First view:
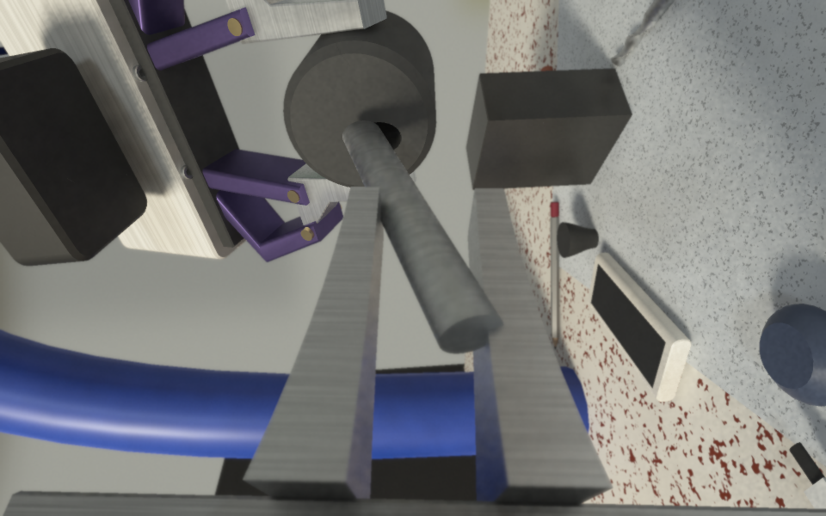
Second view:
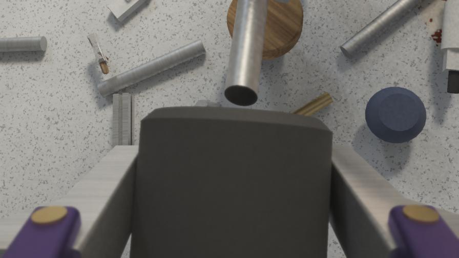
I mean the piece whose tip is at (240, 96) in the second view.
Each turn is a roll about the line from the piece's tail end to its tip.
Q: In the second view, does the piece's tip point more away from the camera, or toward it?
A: toward
